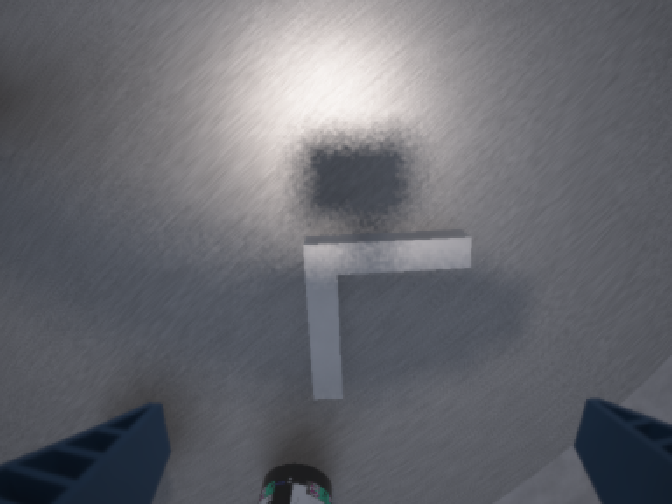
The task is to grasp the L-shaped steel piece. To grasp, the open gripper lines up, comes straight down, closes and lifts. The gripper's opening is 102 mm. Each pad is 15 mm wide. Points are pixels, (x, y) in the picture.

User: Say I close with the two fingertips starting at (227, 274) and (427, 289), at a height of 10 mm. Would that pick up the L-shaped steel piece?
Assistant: Yes
